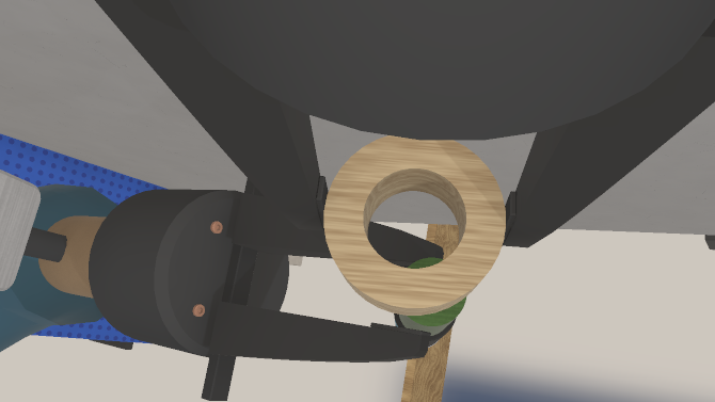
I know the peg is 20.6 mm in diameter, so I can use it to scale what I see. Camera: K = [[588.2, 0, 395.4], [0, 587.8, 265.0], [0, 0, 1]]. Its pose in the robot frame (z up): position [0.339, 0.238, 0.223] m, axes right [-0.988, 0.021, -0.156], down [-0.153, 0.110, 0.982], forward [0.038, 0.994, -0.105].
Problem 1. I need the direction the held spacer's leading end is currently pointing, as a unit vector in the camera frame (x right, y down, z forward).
[0.01, 0.18, 0.98]
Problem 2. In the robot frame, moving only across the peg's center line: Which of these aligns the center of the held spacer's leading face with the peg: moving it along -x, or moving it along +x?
-x
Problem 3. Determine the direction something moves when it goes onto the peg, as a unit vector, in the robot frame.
[0.00, 1.00, 0.07]
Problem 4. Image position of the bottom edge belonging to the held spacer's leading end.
[413, 315]
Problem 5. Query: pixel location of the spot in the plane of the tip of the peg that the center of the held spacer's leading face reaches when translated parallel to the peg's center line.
[412, 240]
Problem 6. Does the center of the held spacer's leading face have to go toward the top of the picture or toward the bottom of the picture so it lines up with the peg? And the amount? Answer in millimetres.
15.6 mm down
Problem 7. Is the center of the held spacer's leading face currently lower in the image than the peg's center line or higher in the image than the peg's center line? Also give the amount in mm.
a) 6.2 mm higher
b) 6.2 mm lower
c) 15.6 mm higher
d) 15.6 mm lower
c
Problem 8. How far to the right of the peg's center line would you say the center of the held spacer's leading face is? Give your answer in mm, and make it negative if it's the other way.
-5.6
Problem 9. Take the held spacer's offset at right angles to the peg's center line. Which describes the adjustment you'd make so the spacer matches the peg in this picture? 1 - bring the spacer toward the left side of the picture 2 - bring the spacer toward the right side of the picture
2
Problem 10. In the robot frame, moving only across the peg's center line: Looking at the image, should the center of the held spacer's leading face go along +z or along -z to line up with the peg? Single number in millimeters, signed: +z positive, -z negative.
14.5
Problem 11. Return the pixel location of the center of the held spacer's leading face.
[413, 235]
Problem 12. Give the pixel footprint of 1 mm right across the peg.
3.4
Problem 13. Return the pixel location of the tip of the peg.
[432, 291]
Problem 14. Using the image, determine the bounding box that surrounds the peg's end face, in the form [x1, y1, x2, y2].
[397, 257, 466, 326]
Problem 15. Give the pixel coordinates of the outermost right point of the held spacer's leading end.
[494, 234]
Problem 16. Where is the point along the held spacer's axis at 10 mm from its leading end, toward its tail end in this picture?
[413, 226]
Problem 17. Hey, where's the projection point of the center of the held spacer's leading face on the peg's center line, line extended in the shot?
[433, 288]
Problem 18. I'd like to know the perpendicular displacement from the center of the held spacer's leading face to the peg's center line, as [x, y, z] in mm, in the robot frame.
[-8.0, -1.0, 14.5]
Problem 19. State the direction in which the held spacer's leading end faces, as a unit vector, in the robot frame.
[0.00, 1.00, 0.07]
